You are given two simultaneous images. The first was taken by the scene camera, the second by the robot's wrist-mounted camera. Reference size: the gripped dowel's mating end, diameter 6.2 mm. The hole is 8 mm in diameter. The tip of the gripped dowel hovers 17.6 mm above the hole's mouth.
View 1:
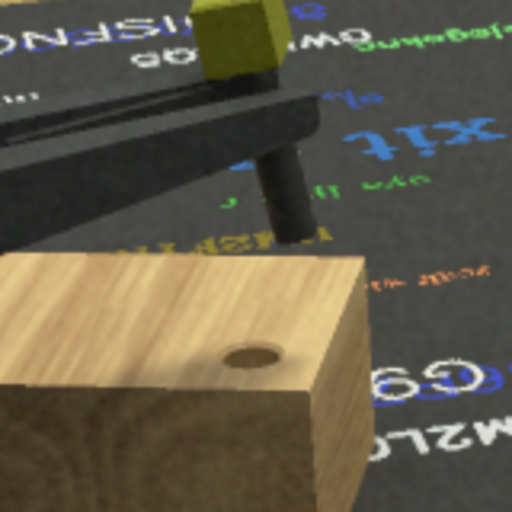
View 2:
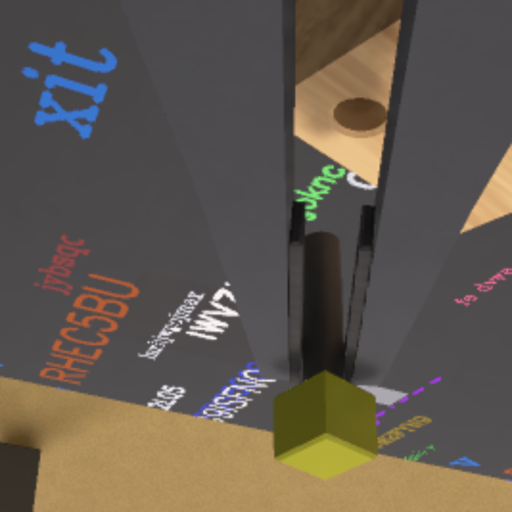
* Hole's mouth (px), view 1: [251, 354]
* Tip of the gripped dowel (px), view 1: [296, 234]
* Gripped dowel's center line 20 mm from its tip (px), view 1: [260, 99]
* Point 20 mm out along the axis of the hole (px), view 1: [241, 219]
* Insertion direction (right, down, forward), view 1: [0.07, 0.94, 0.33]
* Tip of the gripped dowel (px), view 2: [320, 244]
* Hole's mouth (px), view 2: [359, 118]
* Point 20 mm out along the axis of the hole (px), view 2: [351, 242]
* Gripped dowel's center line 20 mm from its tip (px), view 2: [323, 360]
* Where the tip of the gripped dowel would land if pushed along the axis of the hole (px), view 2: [328, 140]
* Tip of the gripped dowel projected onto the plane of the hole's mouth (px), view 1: [304, 353]
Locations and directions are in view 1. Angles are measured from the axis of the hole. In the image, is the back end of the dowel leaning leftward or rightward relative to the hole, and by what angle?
Leftward, 10°
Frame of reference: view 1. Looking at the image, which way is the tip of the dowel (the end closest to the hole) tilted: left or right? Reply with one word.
right
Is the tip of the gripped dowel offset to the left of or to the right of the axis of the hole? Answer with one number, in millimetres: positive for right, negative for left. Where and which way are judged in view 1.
7.2
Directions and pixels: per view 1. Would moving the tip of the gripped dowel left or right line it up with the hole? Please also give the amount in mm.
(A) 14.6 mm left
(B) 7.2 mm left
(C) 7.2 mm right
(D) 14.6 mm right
B
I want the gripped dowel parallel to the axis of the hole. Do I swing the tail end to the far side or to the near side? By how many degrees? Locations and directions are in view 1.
0°
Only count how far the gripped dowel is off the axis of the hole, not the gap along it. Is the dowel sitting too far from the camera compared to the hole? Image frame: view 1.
No
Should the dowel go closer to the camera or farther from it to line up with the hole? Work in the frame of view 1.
Farther
